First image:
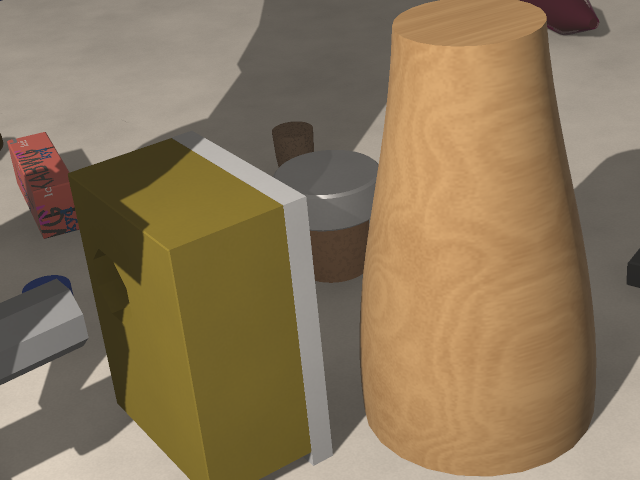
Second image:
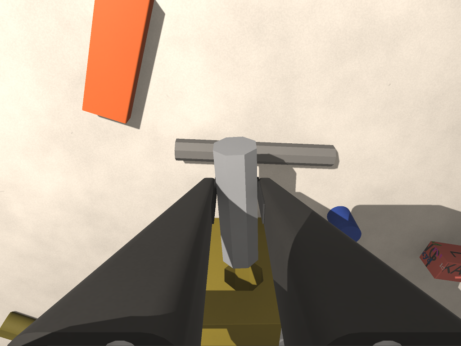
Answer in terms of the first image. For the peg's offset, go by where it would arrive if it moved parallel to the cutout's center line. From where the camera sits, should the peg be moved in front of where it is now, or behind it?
behind

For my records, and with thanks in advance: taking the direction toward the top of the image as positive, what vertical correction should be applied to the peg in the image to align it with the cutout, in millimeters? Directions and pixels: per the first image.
+2.0 mm

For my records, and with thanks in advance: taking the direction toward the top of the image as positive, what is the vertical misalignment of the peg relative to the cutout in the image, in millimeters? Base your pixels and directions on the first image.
-2.0 mm

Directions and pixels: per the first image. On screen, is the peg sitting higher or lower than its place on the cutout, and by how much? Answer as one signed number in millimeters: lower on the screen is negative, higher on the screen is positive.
-2.0 mm

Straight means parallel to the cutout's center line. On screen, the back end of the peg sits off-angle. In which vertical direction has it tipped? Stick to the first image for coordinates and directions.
Down

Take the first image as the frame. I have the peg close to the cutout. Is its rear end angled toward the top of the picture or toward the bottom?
Bottom

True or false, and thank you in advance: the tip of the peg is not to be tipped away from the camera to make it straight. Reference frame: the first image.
True

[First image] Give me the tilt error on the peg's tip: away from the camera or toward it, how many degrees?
Away from the camera, 2°
